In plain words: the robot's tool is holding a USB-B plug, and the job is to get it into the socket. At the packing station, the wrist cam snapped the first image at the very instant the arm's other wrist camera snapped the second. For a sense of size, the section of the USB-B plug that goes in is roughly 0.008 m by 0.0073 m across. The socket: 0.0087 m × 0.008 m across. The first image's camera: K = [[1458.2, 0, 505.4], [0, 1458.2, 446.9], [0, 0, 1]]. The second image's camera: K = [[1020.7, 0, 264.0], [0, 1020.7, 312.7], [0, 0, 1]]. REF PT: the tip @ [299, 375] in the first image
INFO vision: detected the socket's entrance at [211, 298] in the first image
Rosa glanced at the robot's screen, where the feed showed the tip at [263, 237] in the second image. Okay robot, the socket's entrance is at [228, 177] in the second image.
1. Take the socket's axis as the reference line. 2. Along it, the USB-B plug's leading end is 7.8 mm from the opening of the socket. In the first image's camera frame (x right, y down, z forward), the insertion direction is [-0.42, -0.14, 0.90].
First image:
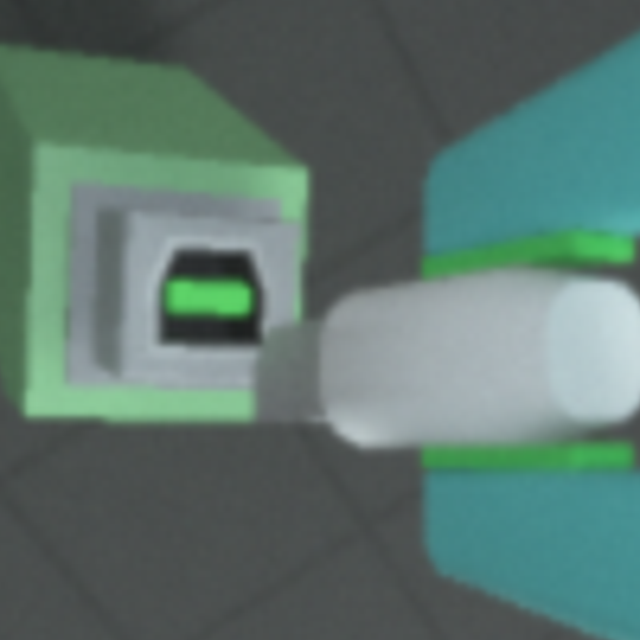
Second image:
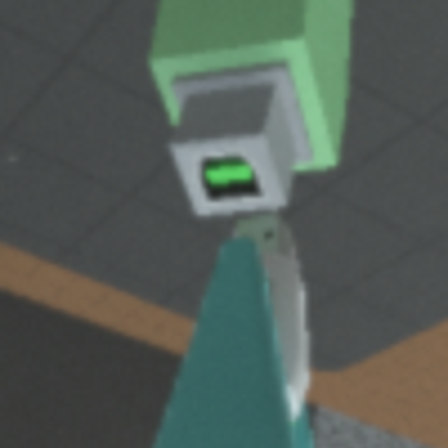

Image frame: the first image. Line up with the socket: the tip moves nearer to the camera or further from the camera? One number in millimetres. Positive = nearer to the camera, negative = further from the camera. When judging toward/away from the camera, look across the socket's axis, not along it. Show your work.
The first image: tip at [299, 375], socket at [211, 298]
The second image: tip at [263, 237], socket at [228, 177]
Let g be the gap along the axis, d the offset away from the first image's camera, and s the offset downward in the first image
s ≈ 4.0 mm
In the first image it looks 7.6 mm out along the axis: 0.24 g + 0.97 d - 0.07 s = 7.6
In the second image it looks 6.8 mm out along the axis: 0.65 g - 0.2 d + 0.73 s = 6.8
Solving: g = 7.9 mm, d = 6.2 mm
Answer: +6.2
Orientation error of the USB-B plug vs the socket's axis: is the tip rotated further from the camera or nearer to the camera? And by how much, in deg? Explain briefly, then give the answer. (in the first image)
Tip at [299, 375]
30 mm back along its center line: [533, 356]
If it were straight, that would be at [447, 425]
The difference has a component of 69.6 px further from the camera
At about 15.12 px/mm, that's 69.6 / 15.12 = 4.6 mm
Its back end leans asin(4.6 / 30) = 9° that way, so its tip points nearer to the camera
Answer: Nearer, 9°
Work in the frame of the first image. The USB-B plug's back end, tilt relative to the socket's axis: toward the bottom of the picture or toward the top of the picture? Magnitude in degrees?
Up, 10°
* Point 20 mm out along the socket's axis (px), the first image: [281, 313]
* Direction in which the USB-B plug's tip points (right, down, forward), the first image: [-0.59, 0.00, 0.81]
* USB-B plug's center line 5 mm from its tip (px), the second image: [263, 256]
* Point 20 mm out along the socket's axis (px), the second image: [201, 272]
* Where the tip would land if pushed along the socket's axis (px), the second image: [271, 201]
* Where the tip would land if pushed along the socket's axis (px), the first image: [271, 366]
